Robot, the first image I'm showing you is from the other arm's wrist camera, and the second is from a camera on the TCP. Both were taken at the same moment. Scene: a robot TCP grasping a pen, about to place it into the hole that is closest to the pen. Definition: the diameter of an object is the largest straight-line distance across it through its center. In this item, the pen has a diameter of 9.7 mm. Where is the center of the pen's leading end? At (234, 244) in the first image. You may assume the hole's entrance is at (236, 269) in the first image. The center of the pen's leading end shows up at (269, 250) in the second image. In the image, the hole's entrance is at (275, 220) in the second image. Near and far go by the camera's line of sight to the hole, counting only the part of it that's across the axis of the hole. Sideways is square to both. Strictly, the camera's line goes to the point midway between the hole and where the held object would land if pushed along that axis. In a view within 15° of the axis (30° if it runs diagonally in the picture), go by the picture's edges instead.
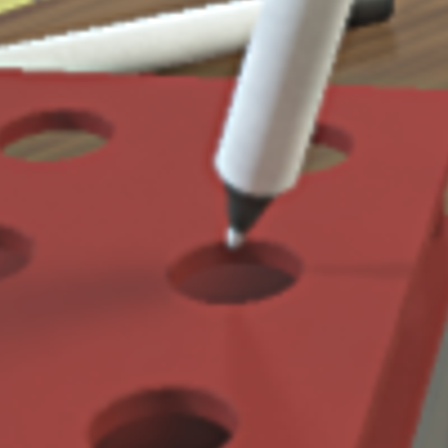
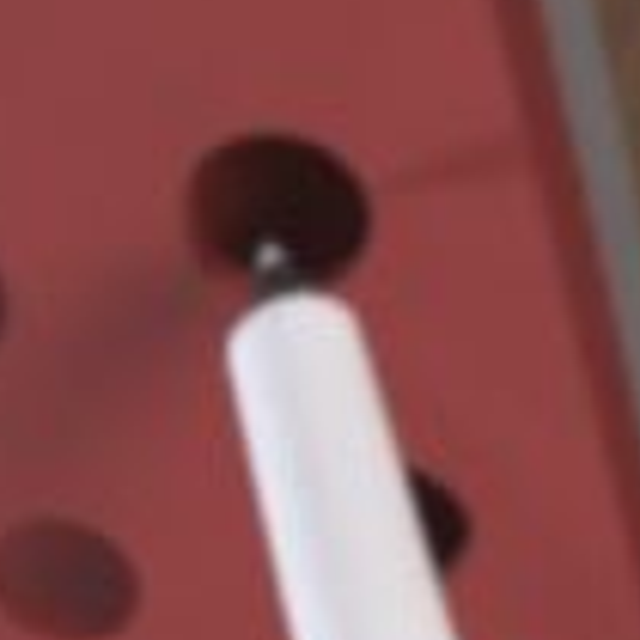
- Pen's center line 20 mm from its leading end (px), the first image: (270, 122)
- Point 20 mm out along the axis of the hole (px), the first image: (230, 121)
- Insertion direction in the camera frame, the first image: [-0.01, 0.96, 0.28]
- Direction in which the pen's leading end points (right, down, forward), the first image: [-0.29, 0.83, 0.48]
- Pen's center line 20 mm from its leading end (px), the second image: (310, 406)
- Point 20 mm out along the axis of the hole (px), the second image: (222, 350)
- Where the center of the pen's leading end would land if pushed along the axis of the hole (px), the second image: (279, 228)
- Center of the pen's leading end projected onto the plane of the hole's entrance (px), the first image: (234, 272)

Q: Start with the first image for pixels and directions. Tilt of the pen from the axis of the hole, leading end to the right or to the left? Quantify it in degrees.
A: 14 degrees left

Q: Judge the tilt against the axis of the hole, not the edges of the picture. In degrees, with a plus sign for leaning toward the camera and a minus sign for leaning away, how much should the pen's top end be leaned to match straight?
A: -16°

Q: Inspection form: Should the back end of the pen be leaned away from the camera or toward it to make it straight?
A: The back end should be leaned 16° away from the camera.
